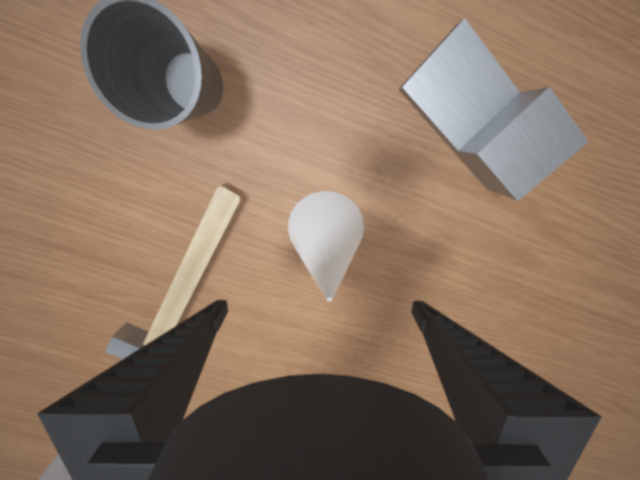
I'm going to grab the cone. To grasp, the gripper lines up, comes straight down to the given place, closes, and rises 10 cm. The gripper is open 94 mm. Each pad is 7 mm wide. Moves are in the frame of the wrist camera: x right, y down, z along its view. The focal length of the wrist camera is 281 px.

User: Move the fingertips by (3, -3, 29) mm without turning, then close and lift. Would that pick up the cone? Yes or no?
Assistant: Yes

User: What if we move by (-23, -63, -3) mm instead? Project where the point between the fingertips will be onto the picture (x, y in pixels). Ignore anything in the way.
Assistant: (273, 181)

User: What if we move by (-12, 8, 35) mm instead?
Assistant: (300, 305)

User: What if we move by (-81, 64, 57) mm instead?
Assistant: (206, 377)

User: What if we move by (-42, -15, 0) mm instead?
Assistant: (236, 277)
